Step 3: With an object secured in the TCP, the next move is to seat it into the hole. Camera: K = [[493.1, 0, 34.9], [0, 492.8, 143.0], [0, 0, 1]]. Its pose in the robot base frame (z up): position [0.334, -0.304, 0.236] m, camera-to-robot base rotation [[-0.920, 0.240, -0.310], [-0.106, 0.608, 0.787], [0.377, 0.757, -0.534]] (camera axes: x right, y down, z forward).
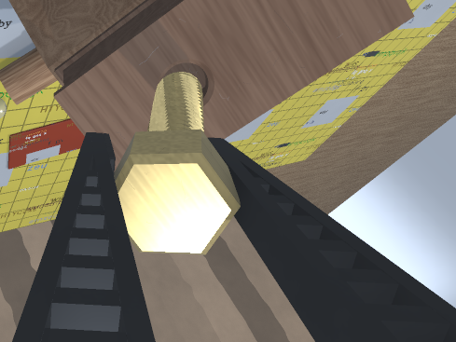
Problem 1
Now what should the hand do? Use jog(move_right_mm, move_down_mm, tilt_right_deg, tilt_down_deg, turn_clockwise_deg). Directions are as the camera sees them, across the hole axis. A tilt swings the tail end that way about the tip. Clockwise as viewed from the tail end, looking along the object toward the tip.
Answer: jog(4.5, 0.3, 14, -5, 0)

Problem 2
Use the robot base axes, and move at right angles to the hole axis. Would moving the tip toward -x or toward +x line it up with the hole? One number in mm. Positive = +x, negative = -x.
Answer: -4.0

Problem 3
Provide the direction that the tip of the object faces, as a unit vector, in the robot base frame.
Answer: [-0.63, 0.40, -0.67]

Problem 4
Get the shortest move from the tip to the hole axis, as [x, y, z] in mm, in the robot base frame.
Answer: [-4.0, -0.3, 2.0]

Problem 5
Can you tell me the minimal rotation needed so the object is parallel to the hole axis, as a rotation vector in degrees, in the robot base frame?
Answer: [3, -11, -9]
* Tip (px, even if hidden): x=179, y=92
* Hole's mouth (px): x=185, y=87
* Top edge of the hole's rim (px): x=188, y=63
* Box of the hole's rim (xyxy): [161, 63, 209, 110]
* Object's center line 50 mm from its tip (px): x=173, y=154
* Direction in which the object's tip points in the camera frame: [0.28, -0.41, 0.87]
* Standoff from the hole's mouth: 9.4 mm
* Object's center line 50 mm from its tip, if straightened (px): x=224, y=142
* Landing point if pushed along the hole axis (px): x=173, y=86
